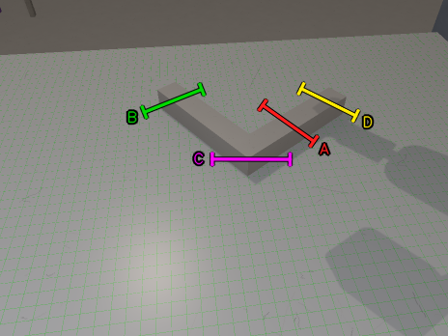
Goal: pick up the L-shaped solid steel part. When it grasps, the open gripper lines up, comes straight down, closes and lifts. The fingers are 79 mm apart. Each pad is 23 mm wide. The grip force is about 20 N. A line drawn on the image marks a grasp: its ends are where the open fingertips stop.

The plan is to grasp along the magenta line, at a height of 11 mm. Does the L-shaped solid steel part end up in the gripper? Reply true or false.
false
